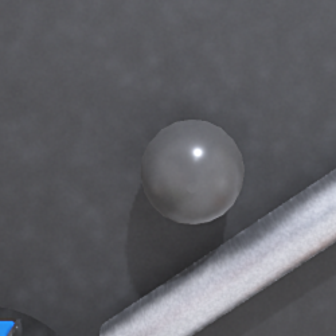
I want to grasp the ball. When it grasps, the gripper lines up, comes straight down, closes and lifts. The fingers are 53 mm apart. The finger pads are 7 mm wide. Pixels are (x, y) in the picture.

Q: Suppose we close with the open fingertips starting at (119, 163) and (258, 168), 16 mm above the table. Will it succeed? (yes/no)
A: yes
